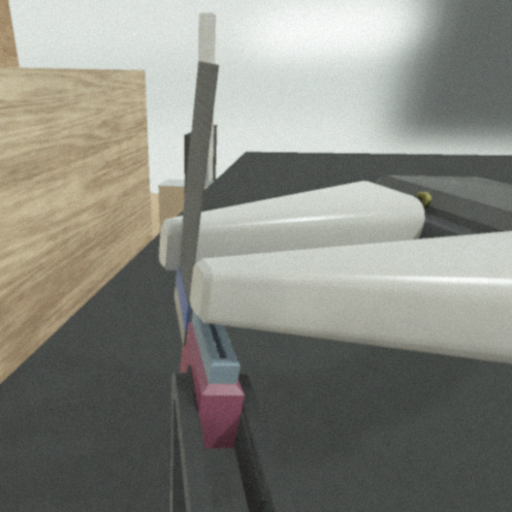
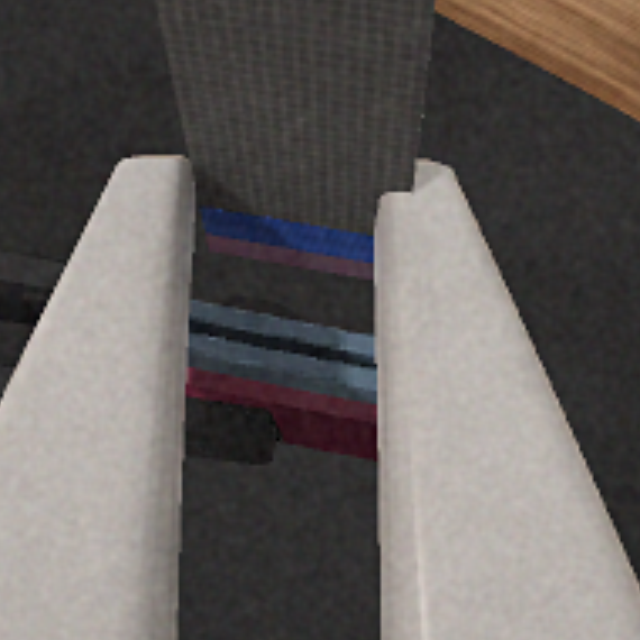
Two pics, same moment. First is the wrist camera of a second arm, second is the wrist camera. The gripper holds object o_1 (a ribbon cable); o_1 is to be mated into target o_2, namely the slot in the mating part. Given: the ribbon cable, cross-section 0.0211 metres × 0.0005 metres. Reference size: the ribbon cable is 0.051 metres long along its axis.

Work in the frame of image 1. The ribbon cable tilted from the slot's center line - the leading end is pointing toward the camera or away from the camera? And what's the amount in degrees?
3° away
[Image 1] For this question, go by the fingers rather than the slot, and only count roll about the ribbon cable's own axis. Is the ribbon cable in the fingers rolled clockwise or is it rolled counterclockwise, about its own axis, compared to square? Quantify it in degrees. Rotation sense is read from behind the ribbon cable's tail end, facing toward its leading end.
11° clockwise
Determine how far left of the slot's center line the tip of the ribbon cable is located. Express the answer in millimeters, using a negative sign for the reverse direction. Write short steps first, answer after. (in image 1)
Leading end at (179, 319), slot at (214, 330)
Gap along the axis ≈ 2.5 mm
Pushed straight in, it lands at (178, 328)
Its miss has a component of 36.0 px left
Scale that way ≈ 4.31 px/mm
Offset = 36.0 / 4.31 = 8.4 mm
Answer: 8.4
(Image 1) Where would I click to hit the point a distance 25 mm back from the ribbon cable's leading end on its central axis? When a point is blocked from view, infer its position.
(190, 214)
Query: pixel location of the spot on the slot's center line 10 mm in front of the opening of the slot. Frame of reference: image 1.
(220, 292)
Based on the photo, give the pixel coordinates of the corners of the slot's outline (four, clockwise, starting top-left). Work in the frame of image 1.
(203, 308), (209, 308), (227, 358), (220, 357)
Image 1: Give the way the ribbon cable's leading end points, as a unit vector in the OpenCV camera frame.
[-0.07, 0.85, 0.51]
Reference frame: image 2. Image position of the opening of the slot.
(281, 343)
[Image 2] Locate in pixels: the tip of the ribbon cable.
(304, 265)
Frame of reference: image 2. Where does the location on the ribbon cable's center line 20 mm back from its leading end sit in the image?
(299, 170)
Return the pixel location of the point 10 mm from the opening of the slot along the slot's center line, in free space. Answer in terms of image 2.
(282, 306)
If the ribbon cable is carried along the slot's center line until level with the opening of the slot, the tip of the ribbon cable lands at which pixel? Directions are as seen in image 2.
(304, 275)
